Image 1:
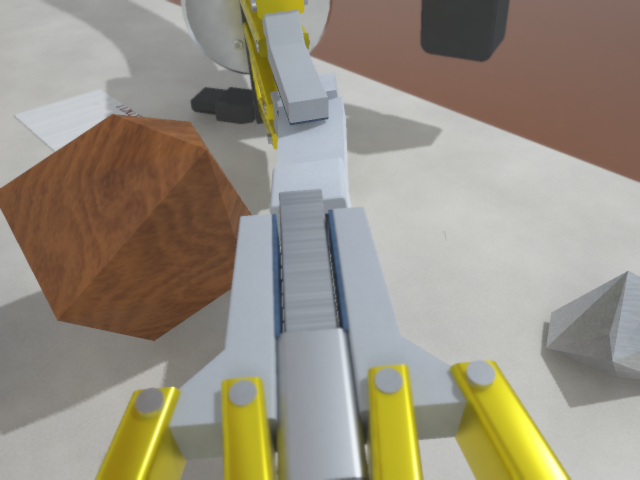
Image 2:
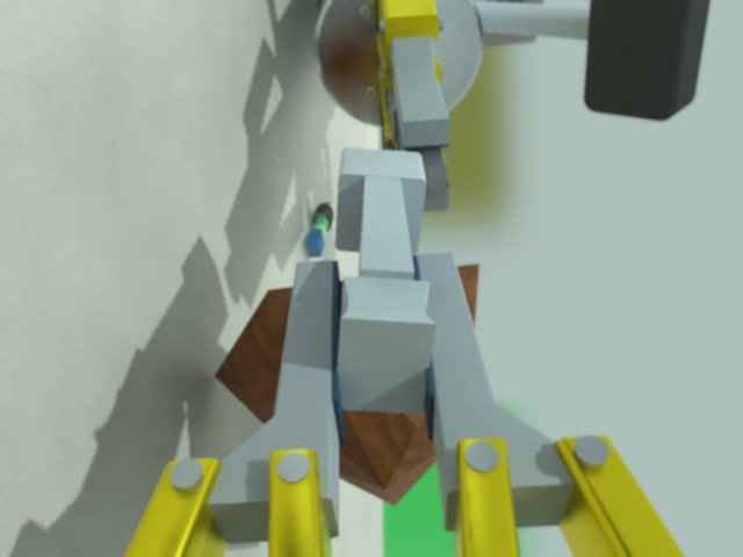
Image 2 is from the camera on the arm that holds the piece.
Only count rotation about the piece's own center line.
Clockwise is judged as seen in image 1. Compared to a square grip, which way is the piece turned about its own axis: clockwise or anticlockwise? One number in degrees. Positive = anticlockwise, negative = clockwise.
7.6

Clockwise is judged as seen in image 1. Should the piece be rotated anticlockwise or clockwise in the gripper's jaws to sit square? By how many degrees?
7.6° clockwise

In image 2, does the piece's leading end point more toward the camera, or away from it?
away

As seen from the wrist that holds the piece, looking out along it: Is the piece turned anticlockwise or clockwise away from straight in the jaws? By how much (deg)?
7.6° clockwise
